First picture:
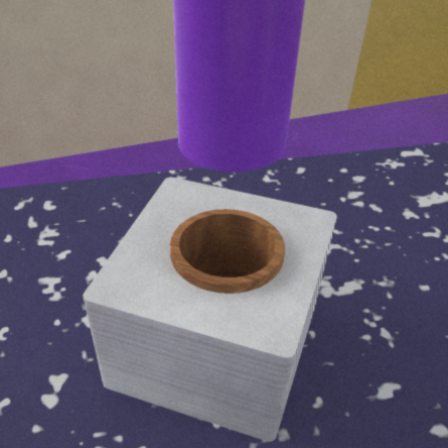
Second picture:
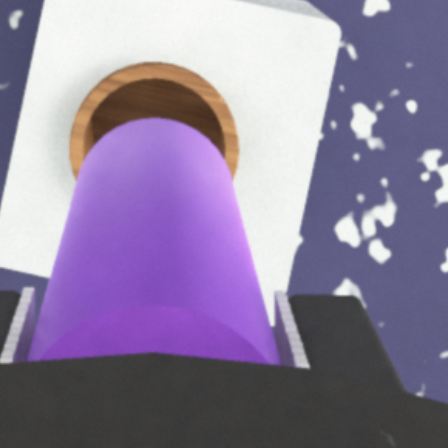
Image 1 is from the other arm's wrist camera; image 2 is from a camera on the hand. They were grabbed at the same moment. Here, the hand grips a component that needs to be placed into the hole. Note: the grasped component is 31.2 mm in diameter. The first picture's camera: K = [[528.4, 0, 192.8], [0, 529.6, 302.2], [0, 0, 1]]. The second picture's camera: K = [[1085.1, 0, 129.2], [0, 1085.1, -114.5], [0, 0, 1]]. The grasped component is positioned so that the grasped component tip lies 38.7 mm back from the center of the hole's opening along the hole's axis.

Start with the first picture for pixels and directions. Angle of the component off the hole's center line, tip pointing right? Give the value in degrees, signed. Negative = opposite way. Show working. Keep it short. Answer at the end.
Tip at [231, 141]
30 mm back along its center line: [237, 32]
If it were straight, that would be at [237, 31]
The difference has a component of 0.8 px left
At about 4.04 px/mm, that's 0.8 / 4.04 = 0.2 mm
Its back end leans asin(0.2 / 30) = 0° that way
Final answer: 0

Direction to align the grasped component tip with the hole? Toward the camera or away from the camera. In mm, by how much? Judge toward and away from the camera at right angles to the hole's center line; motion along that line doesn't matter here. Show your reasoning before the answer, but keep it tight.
The first picture: tip at [231, 141], hole at [227, 243]
The second picture: tip at [154, 197], hole at [154, 149]
Let g be the gap along the axis, d the offset away from the first picture's camera, and s the offset to the right in the first picture
s ≈ -0.4 mm
In the first picture it looks 29.5 mm out along the axis: 0.76 g + 0.65 d = 29.5
In the second picture it looks 9.2 mm out along the axis: 0.23 g + 0.97 d + 0.1 s = 9.2
Solving: g = 38.5 mm, d = 0.4 mm
Final answer: Toward, 0.4 mm
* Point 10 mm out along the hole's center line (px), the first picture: [228, 220]
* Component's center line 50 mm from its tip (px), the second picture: [154, 290]
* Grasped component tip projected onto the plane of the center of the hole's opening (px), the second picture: [155, 150]
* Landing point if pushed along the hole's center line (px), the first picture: [226, 243]
